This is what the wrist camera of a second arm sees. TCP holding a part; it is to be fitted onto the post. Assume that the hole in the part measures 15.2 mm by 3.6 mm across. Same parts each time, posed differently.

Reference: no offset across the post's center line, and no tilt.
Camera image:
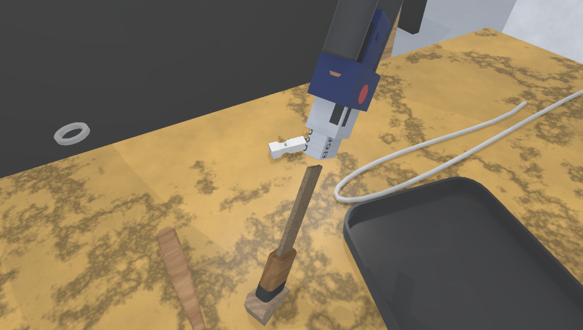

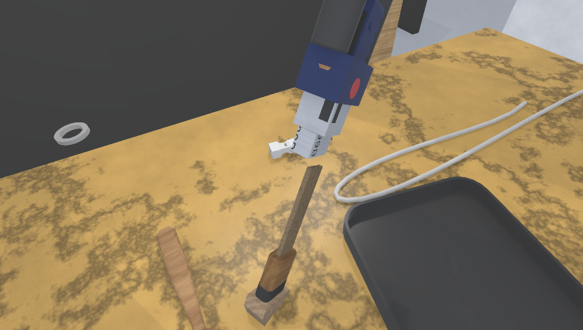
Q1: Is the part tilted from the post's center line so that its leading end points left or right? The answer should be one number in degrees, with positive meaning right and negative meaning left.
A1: -0.4

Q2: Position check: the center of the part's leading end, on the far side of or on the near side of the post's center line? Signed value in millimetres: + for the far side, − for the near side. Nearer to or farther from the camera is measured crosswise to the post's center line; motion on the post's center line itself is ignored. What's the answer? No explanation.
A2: -9

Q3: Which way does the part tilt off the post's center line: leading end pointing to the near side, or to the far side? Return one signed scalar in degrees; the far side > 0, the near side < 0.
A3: 2.1

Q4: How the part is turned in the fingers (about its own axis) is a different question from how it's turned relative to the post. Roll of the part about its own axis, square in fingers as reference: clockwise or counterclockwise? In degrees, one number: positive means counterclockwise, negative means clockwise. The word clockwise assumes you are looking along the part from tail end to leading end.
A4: 0.0

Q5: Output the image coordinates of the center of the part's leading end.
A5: [308, 152]

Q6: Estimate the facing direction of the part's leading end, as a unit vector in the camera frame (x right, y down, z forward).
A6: [-0.31, 0.90, 0.31]

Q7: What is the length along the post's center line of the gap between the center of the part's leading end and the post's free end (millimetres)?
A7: 8 mm

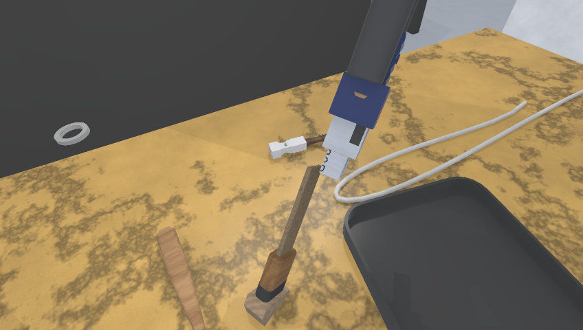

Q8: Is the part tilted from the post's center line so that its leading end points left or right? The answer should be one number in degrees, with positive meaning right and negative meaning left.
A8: -1.1

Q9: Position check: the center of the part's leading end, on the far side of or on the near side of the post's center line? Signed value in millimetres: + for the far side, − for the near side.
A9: -4

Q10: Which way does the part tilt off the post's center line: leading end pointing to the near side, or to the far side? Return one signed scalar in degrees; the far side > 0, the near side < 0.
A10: -2.2

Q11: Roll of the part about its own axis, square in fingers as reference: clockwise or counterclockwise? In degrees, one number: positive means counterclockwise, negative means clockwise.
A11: 0.0

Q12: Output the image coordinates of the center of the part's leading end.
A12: [332, 173]

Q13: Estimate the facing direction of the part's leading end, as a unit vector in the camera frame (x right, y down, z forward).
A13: [-0.34, 0.91, 0.24]

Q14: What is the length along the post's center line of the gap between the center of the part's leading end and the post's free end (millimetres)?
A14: 1 mm

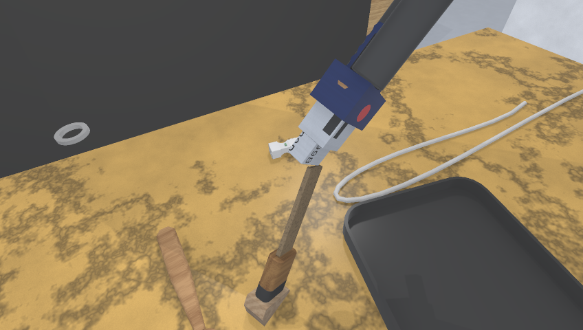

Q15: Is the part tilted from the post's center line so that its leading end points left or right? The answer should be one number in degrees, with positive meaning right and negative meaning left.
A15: -17.2

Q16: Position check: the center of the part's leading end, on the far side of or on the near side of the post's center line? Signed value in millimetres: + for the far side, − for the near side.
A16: -4

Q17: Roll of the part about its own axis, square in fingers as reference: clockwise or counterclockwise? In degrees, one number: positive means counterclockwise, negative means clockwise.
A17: -30.1

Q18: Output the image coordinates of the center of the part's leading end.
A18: [303, 158]

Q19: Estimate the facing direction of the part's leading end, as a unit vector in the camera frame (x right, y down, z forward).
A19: [-0.58, 0.77, 0.28]

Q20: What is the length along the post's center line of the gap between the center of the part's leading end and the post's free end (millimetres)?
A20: 3 mm
